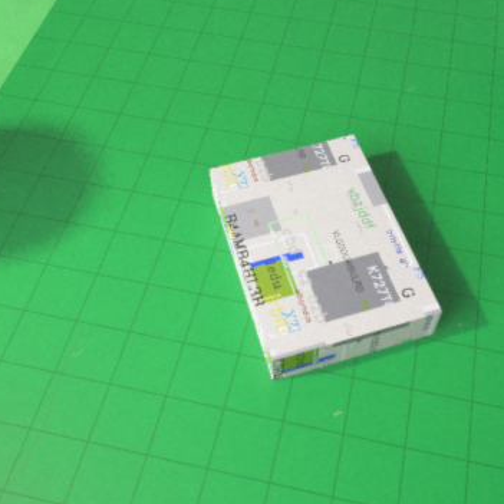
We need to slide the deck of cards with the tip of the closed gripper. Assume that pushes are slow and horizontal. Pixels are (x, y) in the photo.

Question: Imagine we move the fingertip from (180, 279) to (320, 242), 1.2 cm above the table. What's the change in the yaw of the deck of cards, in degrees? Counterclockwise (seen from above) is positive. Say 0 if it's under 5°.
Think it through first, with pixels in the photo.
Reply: In the photo, it goes mostly right.
The center of mass is at (316, 247).
The push's line passes through the center of mass.
Pushing right, through the center of mass, slides it with almost no turn.
Answer: 0
